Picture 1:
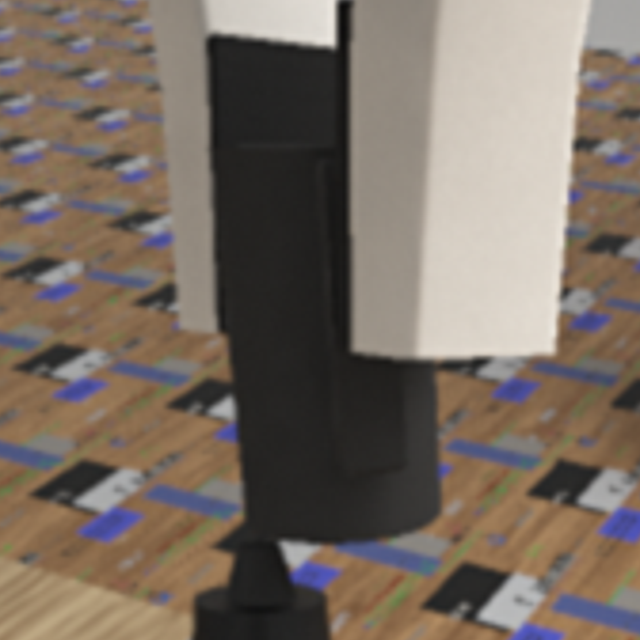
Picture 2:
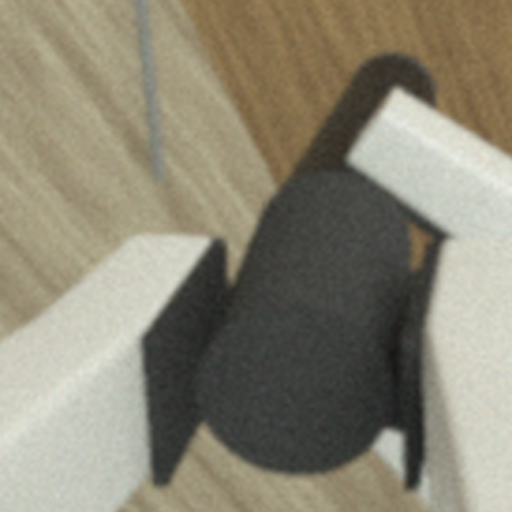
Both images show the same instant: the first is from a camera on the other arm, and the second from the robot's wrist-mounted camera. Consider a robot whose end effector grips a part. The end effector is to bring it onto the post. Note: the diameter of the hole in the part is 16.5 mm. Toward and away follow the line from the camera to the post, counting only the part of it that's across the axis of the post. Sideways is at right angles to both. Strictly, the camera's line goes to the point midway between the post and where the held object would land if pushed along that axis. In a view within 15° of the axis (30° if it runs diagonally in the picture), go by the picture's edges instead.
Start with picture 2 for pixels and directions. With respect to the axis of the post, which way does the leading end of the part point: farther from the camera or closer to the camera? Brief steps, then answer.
If it were straight, the part would be seen about 22° from end-on
It's seen about 26° from end-on
Its back end leans 26 - 22 = 4° farther from the camera, so its leading end points closer to the camera
Answer: Closer

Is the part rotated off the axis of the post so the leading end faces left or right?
Left

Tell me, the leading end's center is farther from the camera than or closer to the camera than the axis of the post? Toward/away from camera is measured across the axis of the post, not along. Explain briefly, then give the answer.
Picture 2: leading end at (334, 244), post at (299, 287)
Picture 1: leading end at (344, 517), post at (259, 545)
Let g be the gap along the axis, d the offset away from picture 2's camera, and s the offset to the right in picture 2
s ≈ 1.6 mm
In picture 2 it looks -6.5 mm out along the axis: 0.4 g + 0.91 d - 0.01 s = -6.5
In picture 1 it looks 2.7 mm out along the axis: 0.98 g - 0.21 s = 2.7
Solving: g = 3.1 mm, d = -8.5 mm
Answer: Closer

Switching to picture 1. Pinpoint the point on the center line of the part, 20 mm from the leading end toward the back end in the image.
(330, 313)

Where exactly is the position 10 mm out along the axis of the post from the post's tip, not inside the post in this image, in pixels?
(256, 445)

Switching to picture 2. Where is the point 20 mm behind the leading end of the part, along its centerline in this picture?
(314, 321)

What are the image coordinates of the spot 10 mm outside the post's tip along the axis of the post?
(285, 317)

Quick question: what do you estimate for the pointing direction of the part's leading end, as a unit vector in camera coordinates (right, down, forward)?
[-0.02, -0.36, 0.93]

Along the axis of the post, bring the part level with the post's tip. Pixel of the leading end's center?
(337, 236)

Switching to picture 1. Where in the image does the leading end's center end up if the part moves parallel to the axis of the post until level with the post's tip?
(344, 546)

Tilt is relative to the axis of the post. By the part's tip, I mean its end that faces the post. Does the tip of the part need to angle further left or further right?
Further left

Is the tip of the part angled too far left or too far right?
Too far right
